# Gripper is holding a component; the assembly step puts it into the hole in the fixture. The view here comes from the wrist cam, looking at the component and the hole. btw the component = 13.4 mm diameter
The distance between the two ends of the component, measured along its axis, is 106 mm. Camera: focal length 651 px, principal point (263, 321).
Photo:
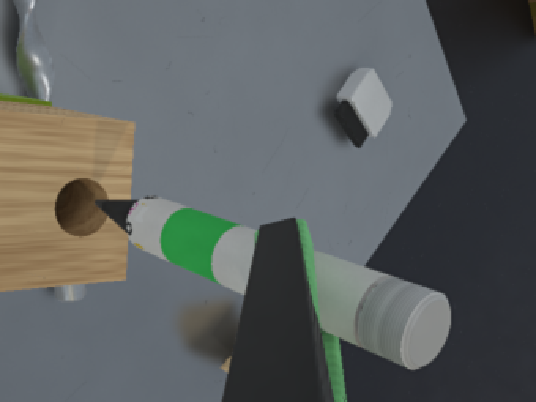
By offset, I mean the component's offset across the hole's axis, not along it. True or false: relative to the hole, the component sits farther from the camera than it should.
True
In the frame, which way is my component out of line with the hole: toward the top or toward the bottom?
top
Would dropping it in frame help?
Yes
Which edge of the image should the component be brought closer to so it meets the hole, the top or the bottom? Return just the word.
bottom
